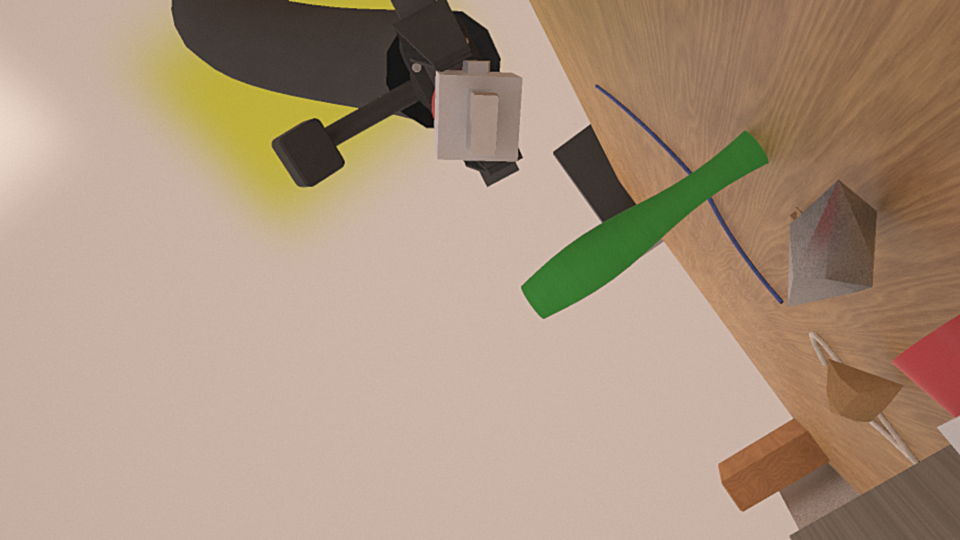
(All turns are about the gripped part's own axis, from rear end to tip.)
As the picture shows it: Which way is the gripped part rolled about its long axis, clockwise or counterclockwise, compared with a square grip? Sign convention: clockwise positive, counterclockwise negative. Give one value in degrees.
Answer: 30
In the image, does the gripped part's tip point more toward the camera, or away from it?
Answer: Toward
